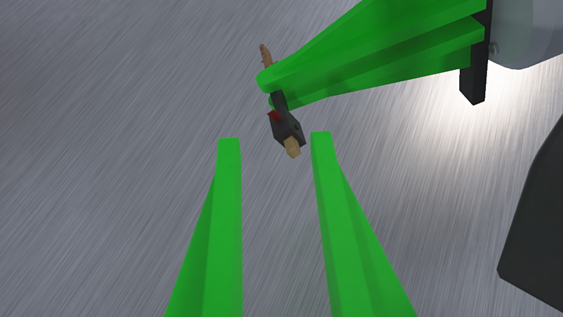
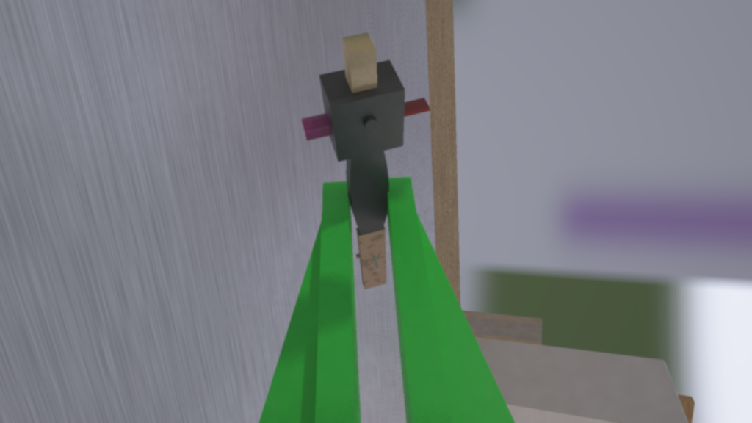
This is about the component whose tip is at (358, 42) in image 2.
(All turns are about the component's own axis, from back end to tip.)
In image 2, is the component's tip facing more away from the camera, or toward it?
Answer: Toward

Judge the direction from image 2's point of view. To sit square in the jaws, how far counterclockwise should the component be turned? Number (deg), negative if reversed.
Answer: -13
